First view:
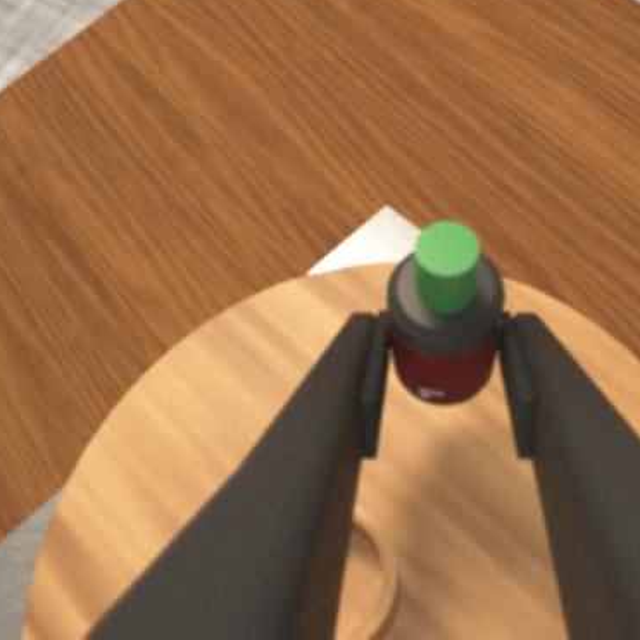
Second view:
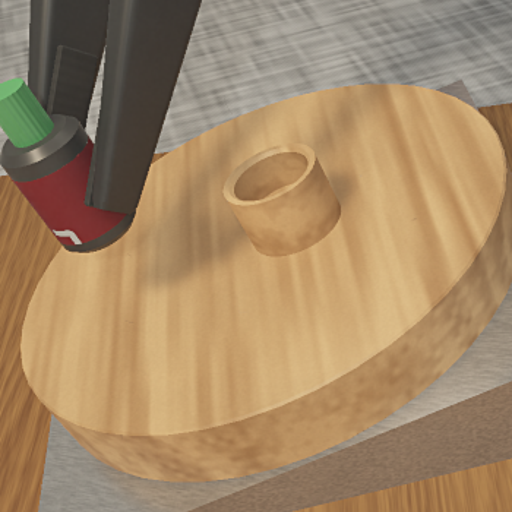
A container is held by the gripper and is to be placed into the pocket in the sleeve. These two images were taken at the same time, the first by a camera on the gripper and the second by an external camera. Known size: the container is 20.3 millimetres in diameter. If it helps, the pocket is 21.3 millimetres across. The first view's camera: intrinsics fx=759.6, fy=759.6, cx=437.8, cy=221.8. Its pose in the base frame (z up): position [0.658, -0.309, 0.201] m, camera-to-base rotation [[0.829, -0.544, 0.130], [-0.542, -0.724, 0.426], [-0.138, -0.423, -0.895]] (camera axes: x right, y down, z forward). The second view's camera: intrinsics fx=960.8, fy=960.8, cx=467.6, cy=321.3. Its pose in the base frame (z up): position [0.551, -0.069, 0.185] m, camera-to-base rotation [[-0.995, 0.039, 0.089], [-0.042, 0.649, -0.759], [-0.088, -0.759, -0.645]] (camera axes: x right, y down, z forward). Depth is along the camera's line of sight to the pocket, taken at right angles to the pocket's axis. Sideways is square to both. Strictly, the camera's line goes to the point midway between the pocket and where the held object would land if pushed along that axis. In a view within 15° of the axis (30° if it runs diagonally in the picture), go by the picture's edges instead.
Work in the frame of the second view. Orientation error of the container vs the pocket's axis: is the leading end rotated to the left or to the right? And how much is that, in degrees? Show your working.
Leading end at (103, 231)
30 mm back along its center line: (33, 134)
If it were straight, that would be at (33, 134)
The difference has a component of 0.0 px to the left
At about 4.44 px/mm, that's 0.0 / 4.44 = 0.0 mm
Its tail end leans asin(0.0 / 30) = 0° that way
=> 0 degrees
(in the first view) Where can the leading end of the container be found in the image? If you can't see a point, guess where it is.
(443, 361)
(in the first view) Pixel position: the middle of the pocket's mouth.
(323, 574)
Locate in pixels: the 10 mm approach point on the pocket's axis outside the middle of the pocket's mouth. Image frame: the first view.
(316, 563)
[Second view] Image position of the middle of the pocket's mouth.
(269, 173)
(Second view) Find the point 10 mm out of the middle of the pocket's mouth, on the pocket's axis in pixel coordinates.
(252, 142)
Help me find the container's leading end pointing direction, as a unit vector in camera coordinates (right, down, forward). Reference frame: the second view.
[0.30, 0.69, 0.66]
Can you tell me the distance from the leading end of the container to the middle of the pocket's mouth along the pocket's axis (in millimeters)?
7.4 mm
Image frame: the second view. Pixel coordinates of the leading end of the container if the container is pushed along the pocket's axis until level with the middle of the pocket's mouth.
(119, 253)
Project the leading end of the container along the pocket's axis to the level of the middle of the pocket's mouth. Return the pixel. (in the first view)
(443, 376)
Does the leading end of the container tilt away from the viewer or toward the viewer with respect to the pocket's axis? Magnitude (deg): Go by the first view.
0 degrees
